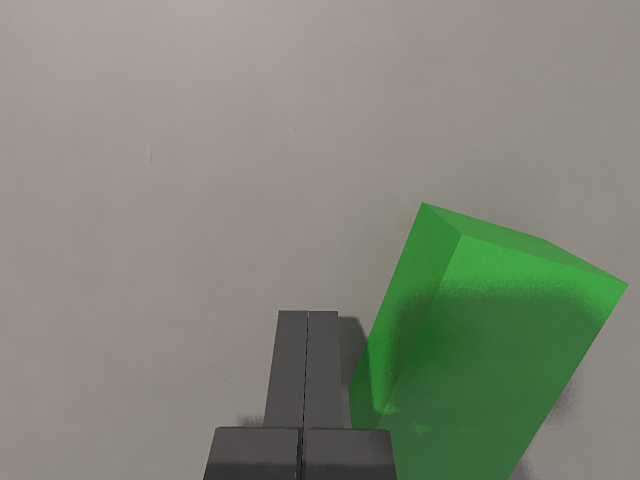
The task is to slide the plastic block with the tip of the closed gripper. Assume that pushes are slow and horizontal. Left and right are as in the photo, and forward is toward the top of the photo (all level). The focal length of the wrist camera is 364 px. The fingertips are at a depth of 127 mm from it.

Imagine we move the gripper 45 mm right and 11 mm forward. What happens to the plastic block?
It slides, and turns clockwise by about 25° (seen from above).

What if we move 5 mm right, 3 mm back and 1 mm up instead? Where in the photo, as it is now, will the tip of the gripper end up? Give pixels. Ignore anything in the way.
(323, 324)
